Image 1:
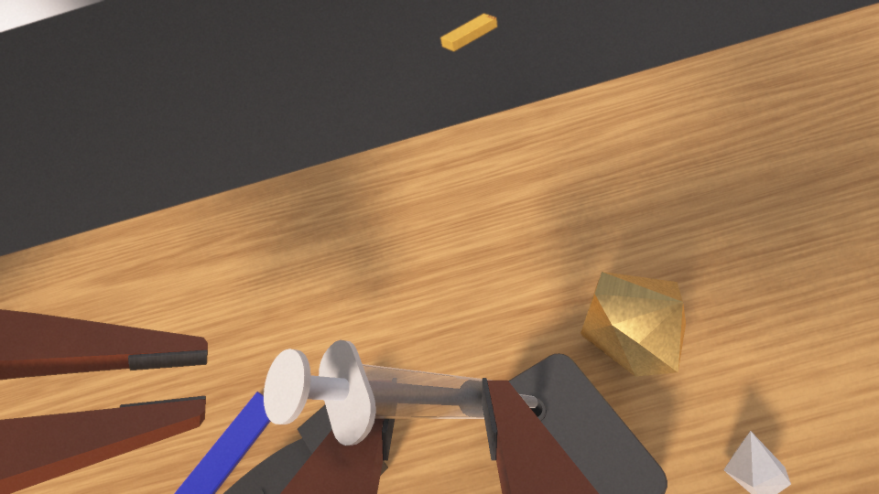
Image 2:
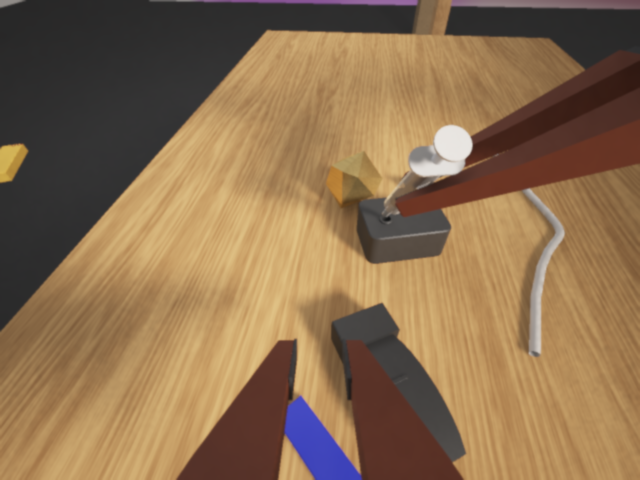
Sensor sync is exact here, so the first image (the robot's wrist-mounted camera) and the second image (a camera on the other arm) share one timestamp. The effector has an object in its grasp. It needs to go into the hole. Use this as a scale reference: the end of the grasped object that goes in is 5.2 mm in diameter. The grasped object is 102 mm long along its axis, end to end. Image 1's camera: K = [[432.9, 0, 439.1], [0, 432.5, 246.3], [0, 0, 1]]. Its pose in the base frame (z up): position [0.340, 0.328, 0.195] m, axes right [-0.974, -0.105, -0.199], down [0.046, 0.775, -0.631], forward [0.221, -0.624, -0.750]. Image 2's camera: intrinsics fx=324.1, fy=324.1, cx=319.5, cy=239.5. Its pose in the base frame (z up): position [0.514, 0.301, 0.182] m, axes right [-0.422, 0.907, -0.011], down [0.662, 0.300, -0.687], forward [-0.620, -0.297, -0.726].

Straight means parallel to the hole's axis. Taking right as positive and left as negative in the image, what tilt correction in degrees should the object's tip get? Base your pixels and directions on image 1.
-29°
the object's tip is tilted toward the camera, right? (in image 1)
no
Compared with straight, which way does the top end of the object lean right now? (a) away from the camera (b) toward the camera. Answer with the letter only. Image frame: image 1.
b
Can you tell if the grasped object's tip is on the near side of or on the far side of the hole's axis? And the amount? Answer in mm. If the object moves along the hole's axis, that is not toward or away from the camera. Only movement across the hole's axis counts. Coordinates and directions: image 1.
far side, 1 mm
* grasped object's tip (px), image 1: [532, 402]
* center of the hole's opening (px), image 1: [533, 408]
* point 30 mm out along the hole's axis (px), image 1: [529, 376]
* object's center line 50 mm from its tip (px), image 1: [447, 396]
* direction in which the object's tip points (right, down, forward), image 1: [0.65, 0.29, 0.71]
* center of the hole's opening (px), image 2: [386, 218]
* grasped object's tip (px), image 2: [385, 214]
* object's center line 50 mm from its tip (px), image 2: [408, 189]
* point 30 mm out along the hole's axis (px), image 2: [392, 183]
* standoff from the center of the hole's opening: 3 mm
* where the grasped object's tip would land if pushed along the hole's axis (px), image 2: [384, 217]
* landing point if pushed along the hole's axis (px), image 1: [533, 405]
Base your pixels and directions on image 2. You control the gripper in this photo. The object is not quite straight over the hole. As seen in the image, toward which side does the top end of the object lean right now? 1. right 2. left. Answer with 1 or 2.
1
